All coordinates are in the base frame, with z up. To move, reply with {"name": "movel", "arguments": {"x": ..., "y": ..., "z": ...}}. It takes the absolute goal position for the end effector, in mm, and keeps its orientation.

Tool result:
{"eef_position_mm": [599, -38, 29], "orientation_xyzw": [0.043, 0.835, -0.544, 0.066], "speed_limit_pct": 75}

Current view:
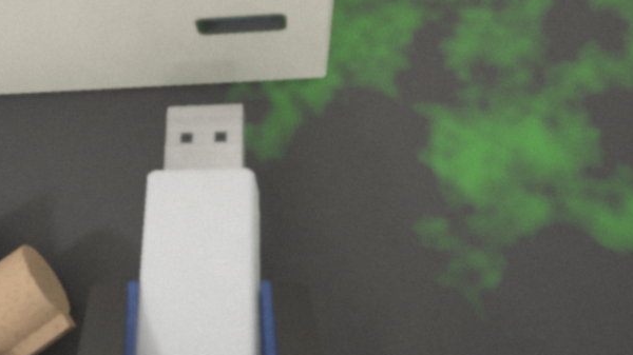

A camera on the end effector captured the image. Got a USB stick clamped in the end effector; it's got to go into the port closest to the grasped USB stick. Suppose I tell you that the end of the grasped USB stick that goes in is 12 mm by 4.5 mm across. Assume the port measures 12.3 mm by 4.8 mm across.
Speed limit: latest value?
75%
